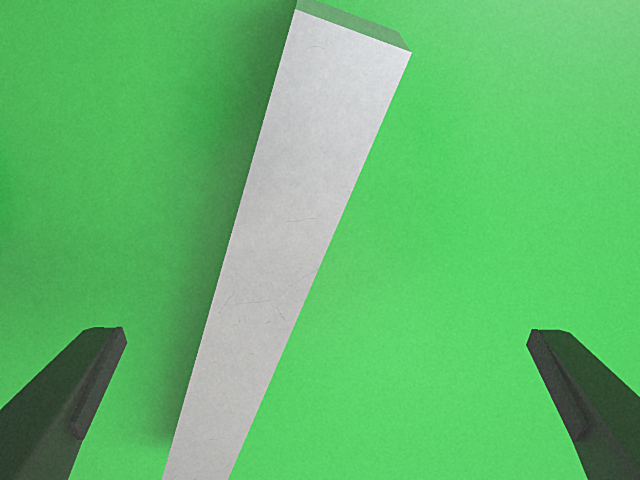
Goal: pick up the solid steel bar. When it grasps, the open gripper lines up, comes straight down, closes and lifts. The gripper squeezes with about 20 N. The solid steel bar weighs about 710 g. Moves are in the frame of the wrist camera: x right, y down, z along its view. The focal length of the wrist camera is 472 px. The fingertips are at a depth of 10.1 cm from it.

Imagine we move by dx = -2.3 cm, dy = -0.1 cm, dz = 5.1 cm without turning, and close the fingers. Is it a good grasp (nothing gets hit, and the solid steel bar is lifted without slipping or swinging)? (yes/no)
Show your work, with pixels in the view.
Open fingertips: [117, 298] and [385, 299]
Their height above the table: 0.6 cm
Way in: clear.
The fingers overlap it by 1.5 cm from their tips.
Width at the pads: 2.6 cm
Once gripped, the pads press on it about 20° from head-on.
Weight: about 710 g
Center of mass: [250, 312], 0.2 cm horizontally from the middle of where it's gripped
The pads can hold that.
Answer: yes

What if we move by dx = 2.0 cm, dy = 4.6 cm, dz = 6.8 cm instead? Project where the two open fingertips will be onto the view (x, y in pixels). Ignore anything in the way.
[260, 424] and [501, 425]

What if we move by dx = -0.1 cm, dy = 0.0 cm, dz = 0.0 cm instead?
[122, 334] and [524, 336]
